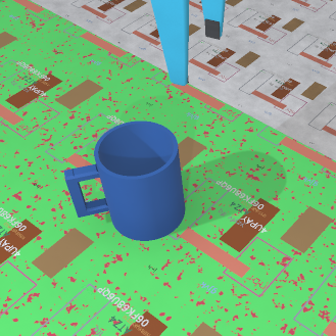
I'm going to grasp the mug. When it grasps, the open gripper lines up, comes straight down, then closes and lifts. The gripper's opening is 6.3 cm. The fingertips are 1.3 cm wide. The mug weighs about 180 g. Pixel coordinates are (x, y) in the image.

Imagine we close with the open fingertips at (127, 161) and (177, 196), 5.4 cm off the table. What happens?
It's held firmly, and lifts cleanly.
